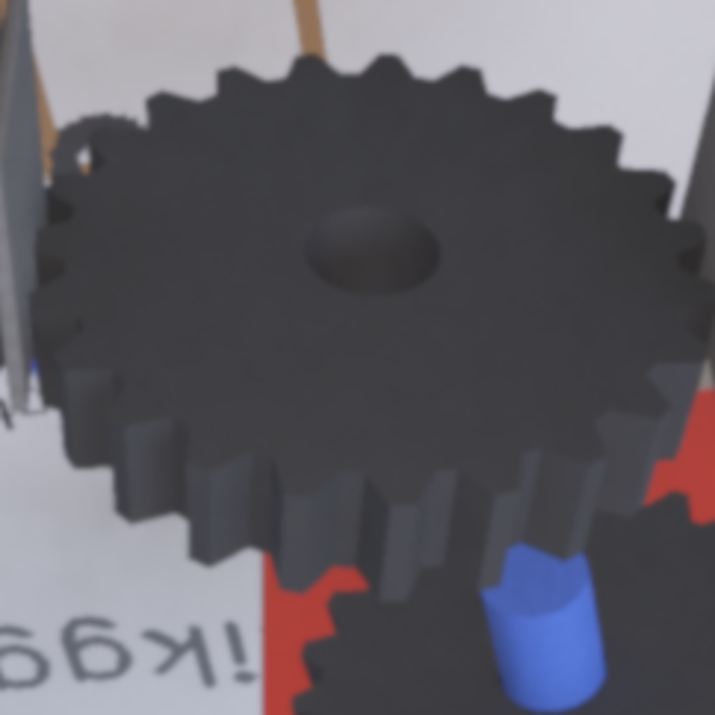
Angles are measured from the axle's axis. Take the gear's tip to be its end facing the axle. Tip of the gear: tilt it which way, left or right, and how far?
15° to the right

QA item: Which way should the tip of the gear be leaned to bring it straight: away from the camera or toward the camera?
The tip should be leaned 5° toward the camera.

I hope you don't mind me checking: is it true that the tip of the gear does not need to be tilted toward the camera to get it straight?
No

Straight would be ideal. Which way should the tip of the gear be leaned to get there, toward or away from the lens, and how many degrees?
Toward the lens, 5°

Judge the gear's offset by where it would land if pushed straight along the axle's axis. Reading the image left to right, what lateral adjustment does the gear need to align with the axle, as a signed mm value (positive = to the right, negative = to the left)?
+9.3 mm

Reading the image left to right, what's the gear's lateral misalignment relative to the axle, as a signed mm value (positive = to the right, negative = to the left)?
-9.3 mm

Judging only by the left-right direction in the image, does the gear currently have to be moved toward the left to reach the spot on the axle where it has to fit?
No
